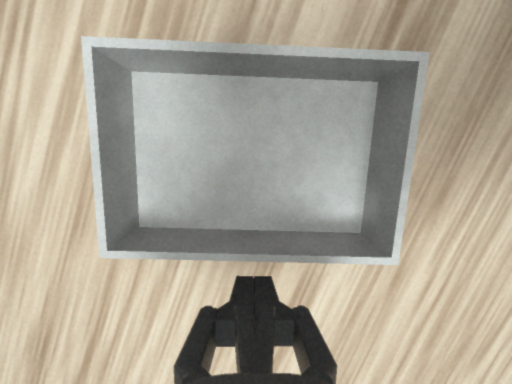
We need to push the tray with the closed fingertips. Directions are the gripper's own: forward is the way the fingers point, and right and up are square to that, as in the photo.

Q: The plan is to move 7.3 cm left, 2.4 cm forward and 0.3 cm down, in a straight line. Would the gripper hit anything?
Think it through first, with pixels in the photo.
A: Path of the gripper's tip: (253, 286) to (142, 270)
Height above the table: 3.1 cm to 0.6 cm
Nothing is in the way.
Answer: No.

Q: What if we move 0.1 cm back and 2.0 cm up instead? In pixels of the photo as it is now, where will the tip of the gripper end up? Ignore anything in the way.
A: (254, 253)

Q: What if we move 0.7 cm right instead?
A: (266, 286)

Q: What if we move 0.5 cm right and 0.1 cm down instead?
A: (262, 288)

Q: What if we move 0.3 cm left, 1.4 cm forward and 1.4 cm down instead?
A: (248, 294)

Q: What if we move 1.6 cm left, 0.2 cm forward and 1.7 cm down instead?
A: (226, 310)

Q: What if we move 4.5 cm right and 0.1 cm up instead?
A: (333, 284)
